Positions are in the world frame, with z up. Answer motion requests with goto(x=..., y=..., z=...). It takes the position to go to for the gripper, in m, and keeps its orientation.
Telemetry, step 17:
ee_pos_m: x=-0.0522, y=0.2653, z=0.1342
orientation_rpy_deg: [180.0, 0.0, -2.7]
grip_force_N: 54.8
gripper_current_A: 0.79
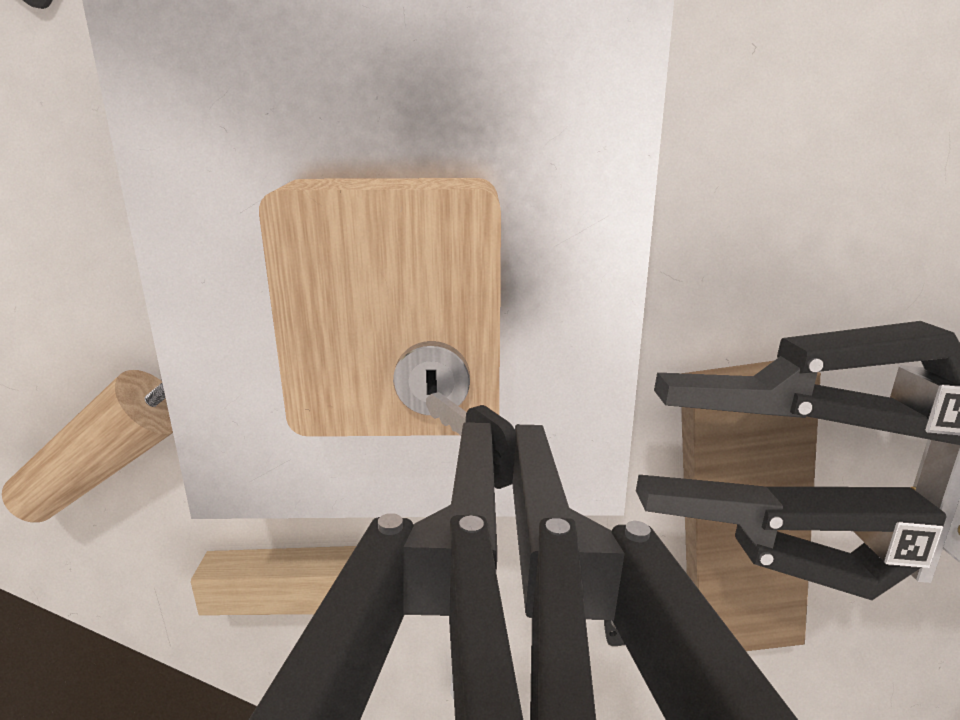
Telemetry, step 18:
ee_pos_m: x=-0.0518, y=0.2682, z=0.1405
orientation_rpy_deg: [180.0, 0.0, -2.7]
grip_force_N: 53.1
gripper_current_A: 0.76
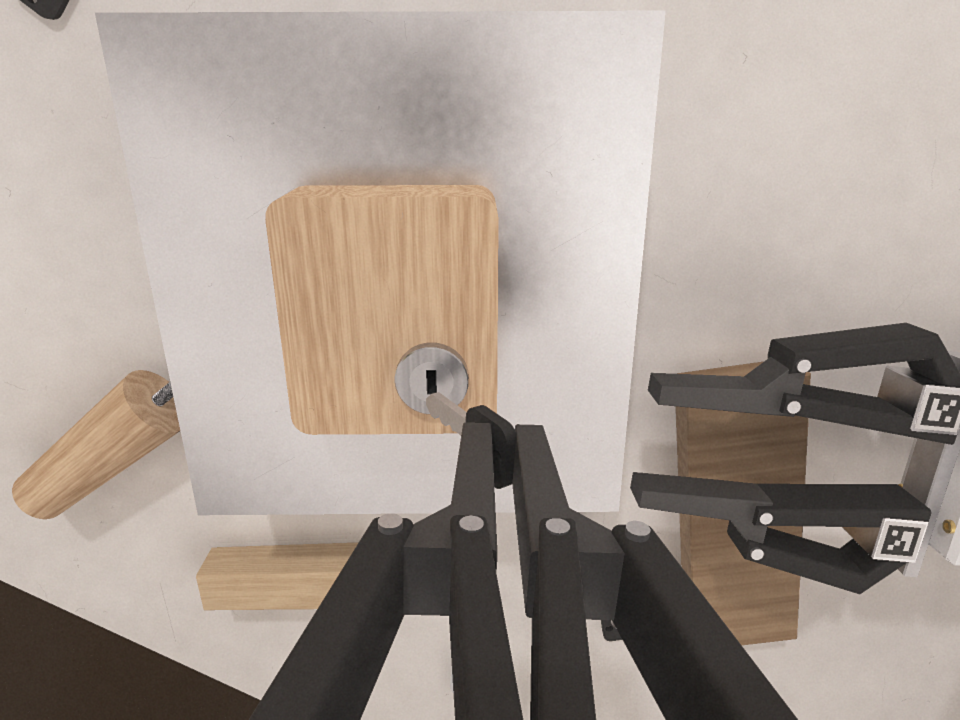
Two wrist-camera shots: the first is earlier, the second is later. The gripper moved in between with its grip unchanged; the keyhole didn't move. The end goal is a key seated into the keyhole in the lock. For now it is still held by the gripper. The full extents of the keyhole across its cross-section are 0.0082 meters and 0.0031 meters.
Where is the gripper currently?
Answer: x=-0.0518, y=0.2682, z=0.1405
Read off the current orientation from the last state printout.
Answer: [180.0, 0.0, -2.7]
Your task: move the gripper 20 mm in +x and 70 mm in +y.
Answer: goto(x=-0.0318, y=0.3382, z=0.1405)
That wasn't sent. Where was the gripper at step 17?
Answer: x=-0.0522, y=0.2653, z=0.1342
